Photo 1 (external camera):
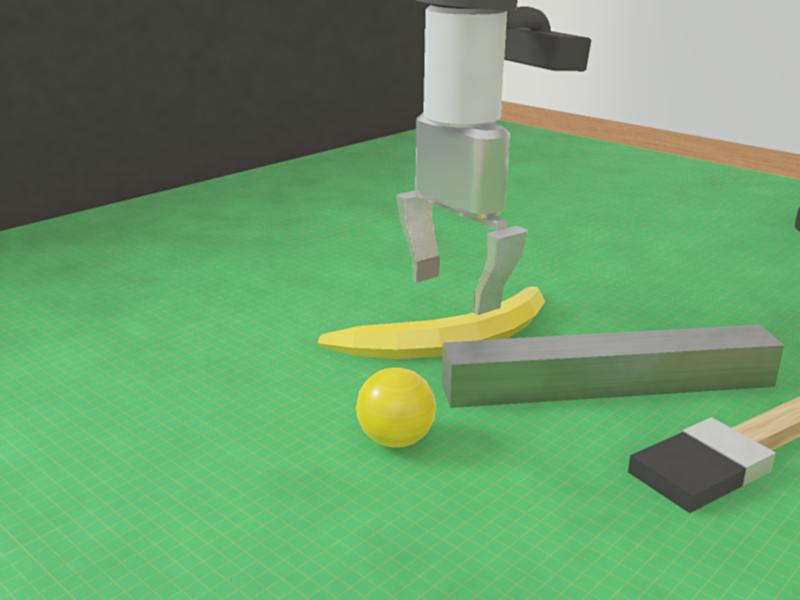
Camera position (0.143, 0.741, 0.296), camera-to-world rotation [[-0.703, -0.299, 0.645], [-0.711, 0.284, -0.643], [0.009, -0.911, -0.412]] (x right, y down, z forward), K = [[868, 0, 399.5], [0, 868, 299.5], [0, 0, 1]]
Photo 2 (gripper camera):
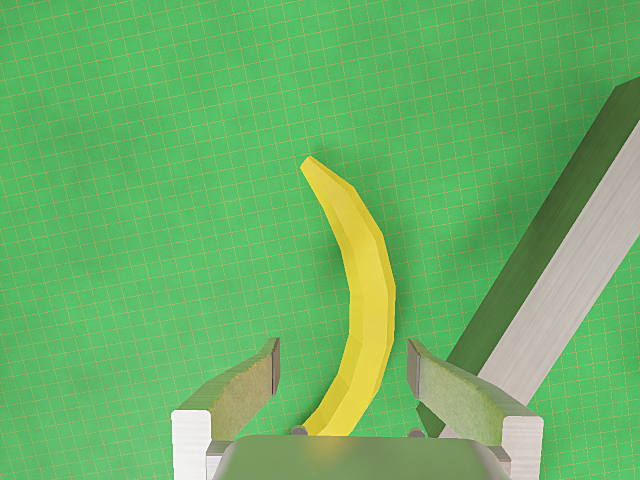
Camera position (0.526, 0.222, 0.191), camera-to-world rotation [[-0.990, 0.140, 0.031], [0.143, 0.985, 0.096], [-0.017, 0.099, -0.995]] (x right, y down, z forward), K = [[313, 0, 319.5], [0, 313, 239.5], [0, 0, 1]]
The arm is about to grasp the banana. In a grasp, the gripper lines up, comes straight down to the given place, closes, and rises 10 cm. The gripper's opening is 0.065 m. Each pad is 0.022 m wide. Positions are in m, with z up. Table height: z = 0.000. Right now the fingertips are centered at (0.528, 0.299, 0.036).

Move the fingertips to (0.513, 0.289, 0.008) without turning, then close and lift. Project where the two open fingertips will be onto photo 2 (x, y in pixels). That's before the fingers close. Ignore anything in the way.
(309, 315) and (418, 317)

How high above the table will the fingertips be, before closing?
0.008 m

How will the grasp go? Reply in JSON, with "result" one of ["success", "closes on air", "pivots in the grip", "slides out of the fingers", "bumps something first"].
{"result": "success"}

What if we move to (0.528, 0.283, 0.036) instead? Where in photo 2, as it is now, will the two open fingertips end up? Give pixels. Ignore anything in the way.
(275, 328) and (403, 330)

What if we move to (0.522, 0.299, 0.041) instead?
(291, 360) and (421, 362)

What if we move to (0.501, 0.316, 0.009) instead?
(334, 357) and (442, 359)

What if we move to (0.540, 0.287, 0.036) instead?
(253, 338) and (380, 339)
